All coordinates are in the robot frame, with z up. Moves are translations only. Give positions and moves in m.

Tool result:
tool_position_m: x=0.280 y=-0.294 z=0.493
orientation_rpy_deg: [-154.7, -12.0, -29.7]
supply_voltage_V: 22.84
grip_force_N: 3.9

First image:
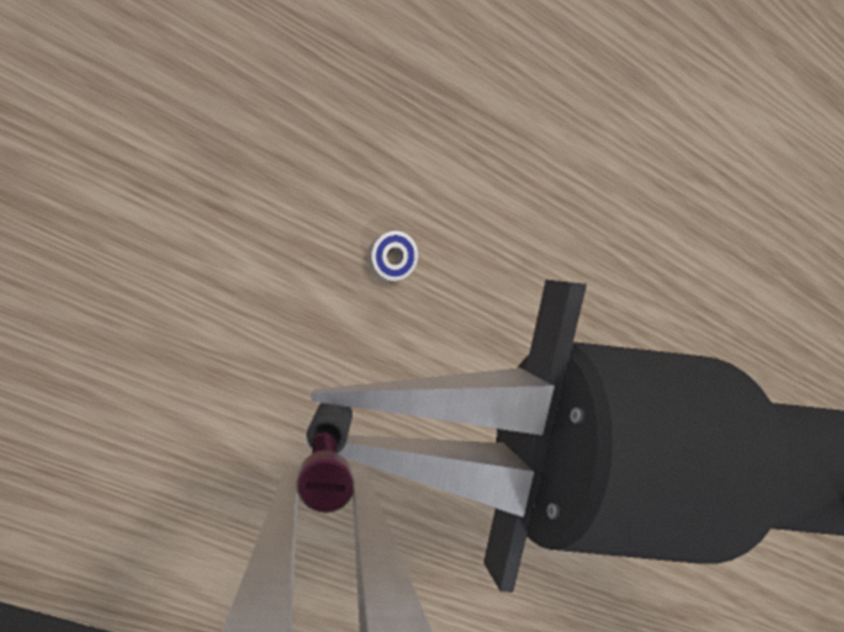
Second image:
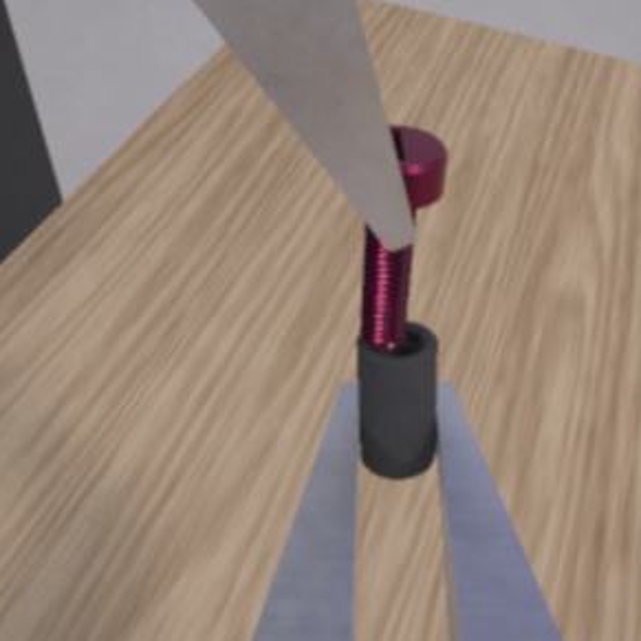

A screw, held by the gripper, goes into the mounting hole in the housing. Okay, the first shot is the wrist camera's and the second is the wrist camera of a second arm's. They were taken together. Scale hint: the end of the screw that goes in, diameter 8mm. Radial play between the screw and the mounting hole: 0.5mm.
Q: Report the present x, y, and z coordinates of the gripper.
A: x=0.280 y=-0.294 z=0.493
